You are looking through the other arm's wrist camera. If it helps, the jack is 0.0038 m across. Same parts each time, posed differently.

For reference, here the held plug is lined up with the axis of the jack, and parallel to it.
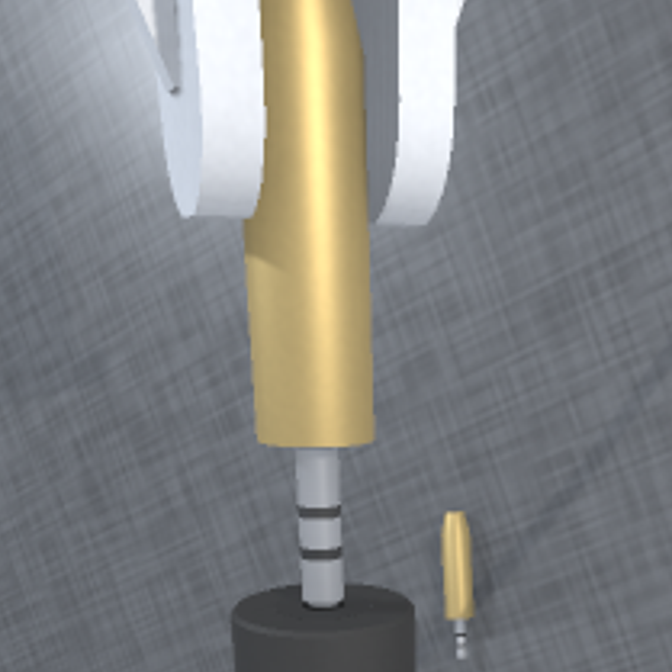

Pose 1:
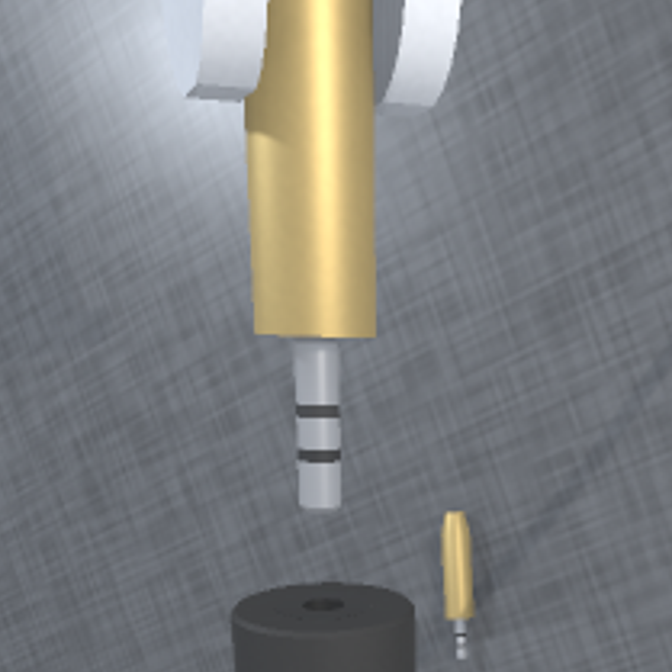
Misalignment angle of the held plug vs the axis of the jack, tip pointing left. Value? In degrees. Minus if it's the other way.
1
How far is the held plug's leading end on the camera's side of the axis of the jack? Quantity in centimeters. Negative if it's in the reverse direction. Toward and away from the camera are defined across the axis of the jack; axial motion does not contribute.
0.00
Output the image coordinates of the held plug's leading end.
x=320, y=510
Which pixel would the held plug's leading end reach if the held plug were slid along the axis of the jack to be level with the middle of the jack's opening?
x=325, y=605

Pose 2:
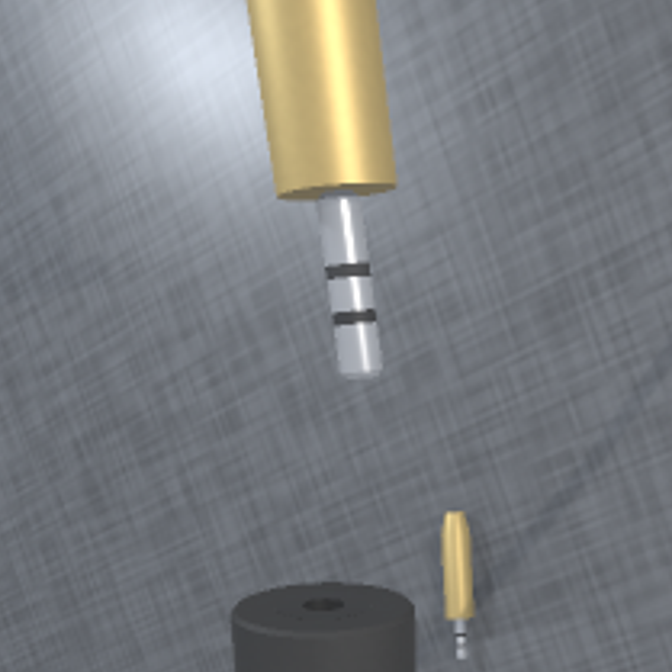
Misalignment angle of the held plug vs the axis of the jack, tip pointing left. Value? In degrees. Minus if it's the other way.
-6
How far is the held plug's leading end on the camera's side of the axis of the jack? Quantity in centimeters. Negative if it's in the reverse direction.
-0.22
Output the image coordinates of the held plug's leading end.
x=362, y=377
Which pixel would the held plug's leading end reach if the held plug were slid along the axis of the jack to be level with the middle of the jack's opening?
x=368, y=597

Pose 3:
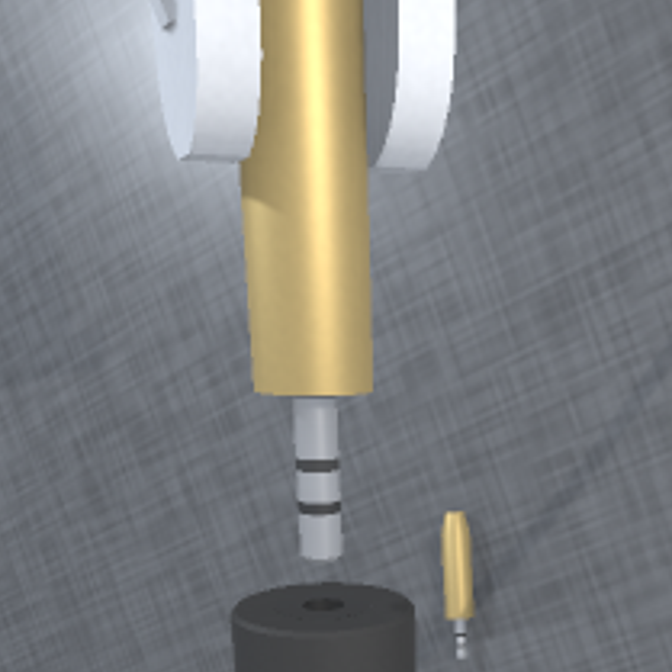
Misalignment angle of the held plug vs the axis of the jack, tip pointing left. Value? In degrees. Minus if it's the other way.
0
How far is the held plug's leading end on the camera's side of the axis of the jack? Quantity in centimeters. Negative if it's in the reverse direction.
0.01
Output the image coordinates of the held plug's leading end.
x=321, y=560
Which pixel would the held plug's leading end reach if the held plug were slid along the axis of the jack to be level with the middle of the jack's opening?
x=324, y=605

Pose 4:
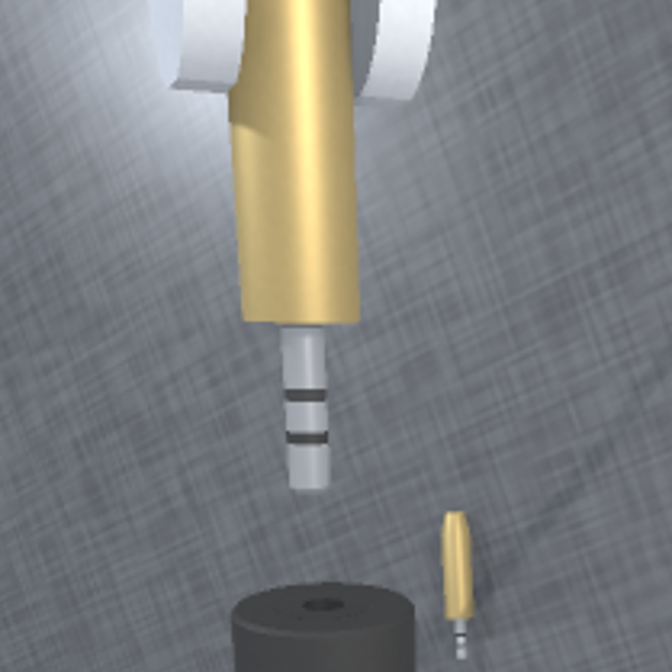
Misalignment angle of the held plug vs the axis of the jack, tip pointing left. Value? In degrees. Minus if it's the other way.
0
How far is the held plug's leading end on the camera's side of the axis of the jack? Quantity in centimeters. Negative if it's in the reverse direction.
-0.39
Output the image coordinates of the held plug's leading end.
x=310, y=491
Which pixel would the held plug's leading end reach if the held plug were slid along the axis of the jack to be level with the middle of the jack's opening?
x=315, y=593

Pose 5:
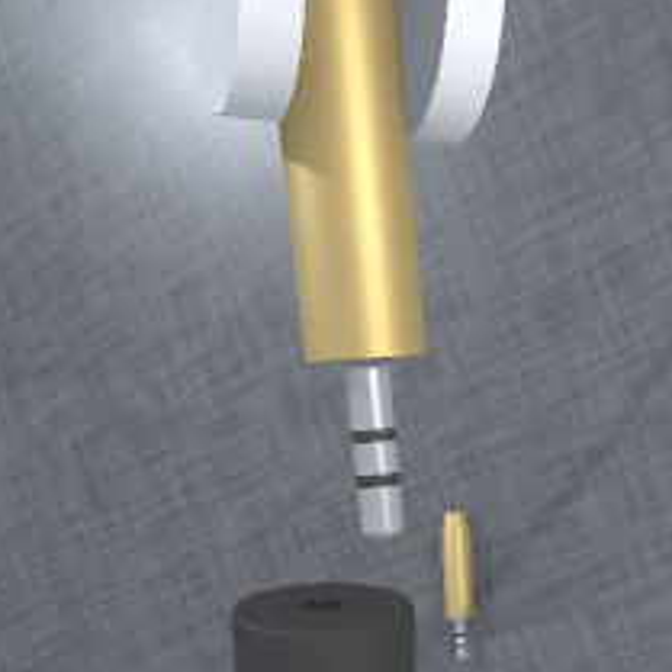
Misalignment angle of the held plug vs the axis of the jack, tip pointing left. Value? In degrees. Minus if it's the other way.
-4
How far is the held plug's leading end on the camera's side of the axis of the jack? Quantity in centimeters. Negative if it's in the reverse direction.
0.29
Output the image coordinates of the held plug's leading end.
x=383, y=536
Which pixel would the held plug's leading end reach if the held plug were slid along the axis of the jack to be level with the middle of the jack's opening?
x=385, y=613

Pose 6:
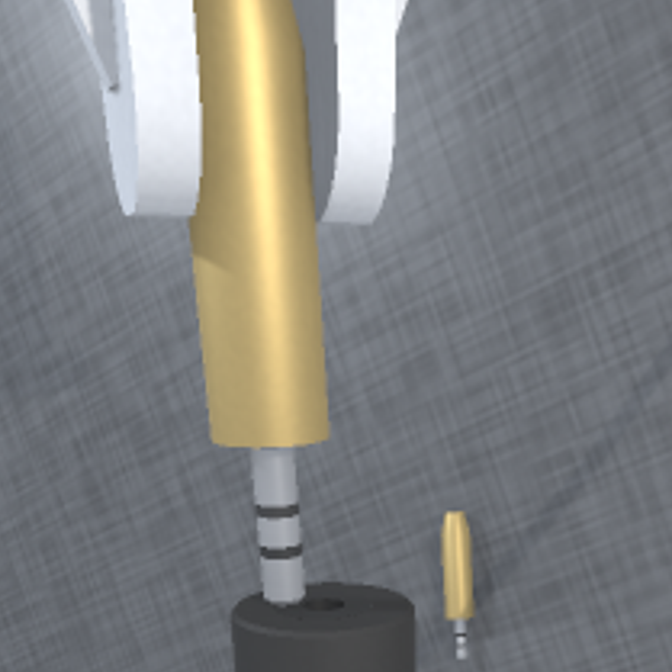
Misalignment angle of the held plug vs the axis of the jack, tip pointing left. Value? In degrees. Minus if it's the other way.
-1
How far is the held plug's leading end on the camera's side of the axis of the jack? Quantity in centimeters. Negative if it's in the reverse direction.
-0.11
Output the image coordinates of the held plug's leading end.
x=285, y=601
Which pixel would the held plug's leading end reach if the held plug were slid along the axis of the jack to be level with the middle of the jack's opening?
x=285, y=603

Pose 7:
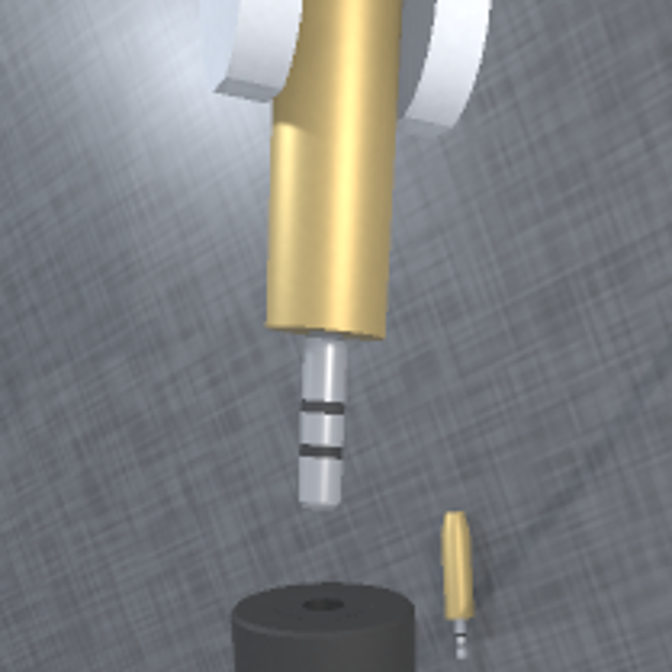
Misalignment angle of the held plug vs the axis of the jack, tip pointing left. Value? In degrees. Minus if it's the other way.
5
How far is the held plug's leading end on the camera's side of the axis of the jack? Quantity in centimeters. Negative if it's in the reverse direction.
-0.01
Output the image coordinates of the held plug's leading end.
x=319, y=508
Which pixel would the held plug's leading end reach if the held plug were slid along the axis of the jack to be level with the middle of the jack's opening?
x=323, y=605
